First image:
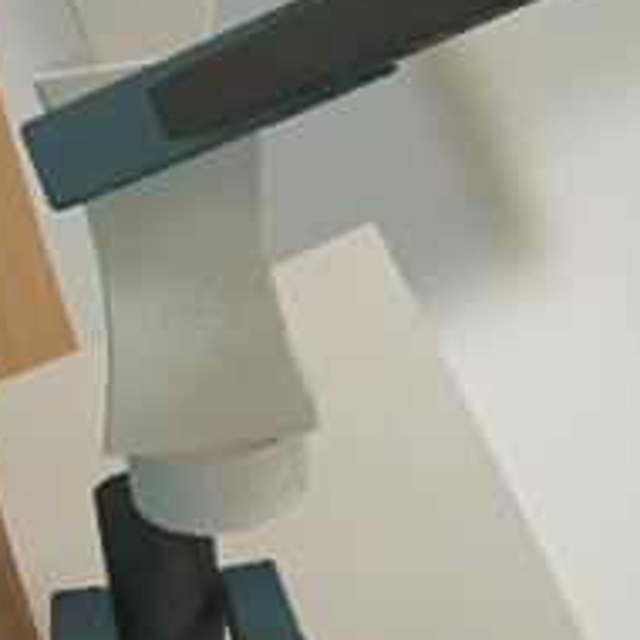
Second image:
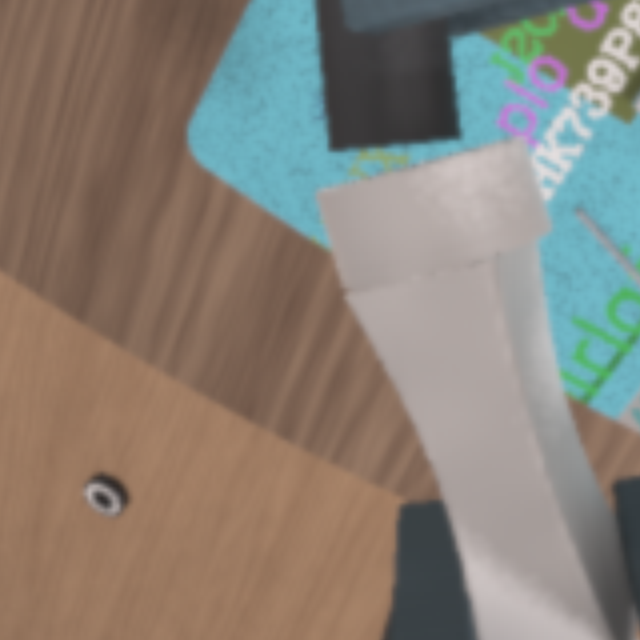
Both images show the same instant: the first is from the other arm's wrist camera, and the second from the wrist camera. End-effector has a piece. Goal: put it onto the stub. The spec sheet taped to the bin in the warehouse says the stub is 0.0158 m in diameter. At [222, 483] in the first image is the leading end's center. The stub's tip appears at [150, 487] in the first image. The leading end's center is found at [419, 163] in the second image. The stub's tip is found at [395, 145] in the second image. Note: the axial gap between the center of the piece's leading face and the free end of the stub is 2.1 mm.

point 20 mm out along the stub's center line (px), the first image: [131, 351]
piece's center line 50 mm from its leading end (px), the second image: [553, 579]
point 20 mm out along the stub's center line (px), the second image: [416, 311]
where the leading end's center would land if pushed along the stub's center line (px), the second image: [417, 144]
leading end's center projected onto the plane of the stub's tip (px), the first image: [224, 497]
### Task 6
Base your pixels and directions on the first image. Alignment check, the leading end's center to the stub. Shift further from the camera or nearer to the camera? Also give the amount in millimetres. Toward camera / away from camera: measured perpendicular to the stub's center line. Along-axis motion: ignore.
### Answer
further, 7 mm
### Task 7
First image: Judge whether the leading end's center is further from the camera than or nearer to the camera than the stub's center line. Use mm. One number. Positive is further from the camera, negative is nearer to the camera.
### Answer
-7
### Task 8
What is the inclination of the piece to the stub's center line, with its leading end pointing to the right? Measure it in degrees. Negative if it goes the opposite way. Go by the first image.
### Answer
2
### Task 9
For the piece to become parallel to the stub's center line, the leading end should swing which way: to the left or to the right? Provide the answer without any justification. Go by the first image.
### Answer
left
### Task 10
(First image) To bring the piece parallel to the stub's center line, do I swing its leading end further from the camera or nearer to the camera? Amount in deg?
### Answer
nearer, 9 degrees
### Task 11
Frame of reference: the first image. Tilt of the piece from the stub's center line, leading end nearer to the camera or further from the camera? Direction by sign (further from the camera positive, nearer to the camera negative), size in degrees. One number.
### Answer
9
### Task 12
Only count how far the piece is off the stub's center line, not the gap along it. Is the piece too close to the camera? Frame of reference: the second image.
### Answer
Yes.
